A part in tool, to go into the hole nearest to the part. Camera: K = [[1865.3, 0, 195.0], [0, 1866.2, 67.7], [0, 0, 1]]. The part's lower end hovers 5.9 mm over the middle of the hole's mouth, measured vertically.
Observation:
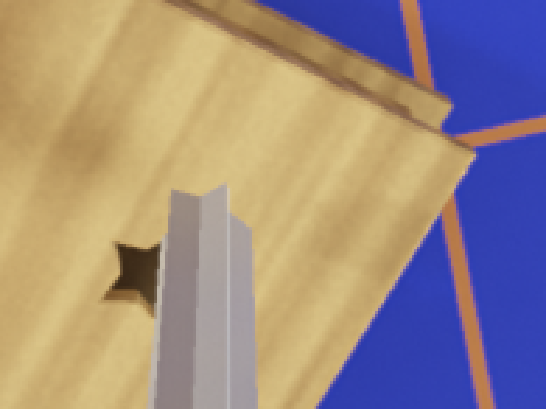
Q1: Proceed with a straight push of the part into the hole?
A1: No. Tilt the part's rear end 4° right and 3° farther from the camera, pivoting on its leading end. Move the part 5 mm left and 8 mm farther from the camera. Then push it straight in.
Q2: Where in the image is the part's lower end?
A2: [204, 221]
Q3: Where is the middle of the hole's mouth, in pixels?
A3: [151, 277]
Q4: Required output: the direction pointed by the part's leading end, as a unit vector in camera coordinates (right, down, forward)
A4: [0.02, -0.32, 0.95]
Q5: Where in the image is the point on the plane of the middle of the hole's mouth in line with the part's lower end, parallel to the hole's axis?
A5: [200, 190]
